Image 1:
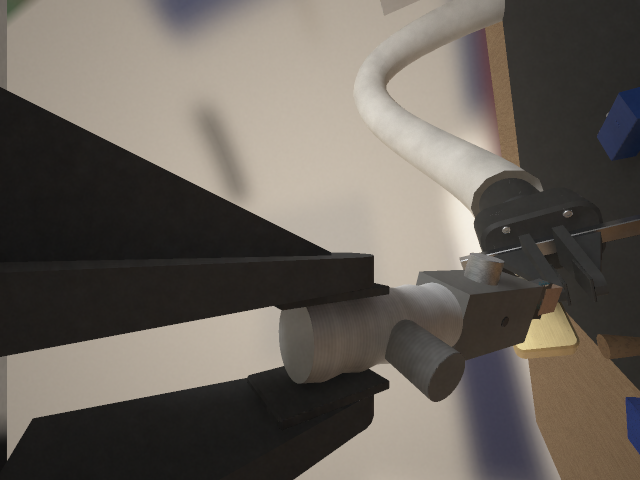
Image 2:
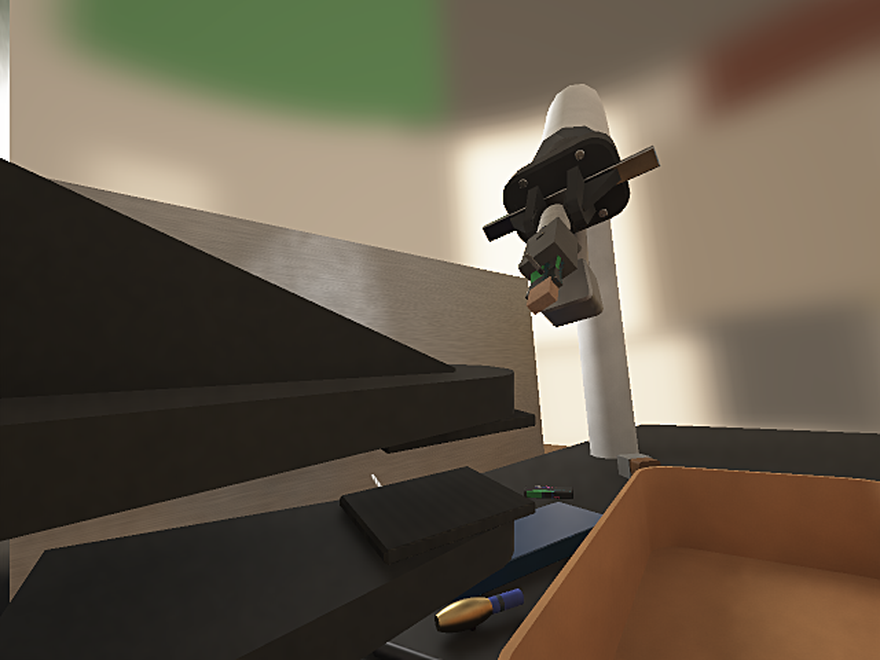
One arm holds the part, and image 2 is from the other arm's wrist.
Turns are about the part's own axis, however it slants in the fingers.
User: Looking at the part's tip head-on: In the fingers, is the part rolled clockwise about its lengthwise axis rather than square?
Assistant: no
